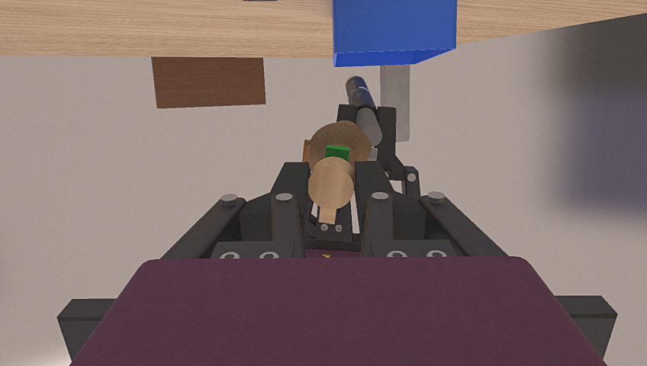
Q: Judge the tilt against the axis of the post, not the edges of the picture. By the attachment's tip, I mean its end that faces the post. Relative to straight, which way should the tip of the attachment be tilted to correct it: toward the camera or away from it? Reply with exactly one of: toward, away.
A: toward

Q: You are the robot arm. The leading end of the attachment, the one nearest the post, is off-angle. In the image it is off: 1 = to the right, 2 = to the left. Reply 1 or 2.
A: 1

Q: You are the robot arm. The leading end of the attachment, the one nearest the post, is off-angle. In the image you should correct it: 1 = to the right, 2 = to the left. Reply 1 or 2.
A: 2

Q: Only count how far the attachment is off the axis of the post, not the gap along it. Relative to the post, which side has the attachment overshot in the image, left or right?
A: Left

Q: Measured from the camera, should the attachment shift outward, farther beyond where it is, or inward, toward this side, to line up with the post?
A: Outward

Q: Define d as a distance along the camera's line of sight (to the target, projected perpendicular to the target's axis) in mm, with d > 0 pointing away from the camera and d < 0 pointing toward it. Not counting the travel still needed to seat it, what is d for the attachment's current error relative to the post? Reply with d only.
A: -3

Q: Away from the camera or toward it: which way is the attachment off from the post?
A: toward
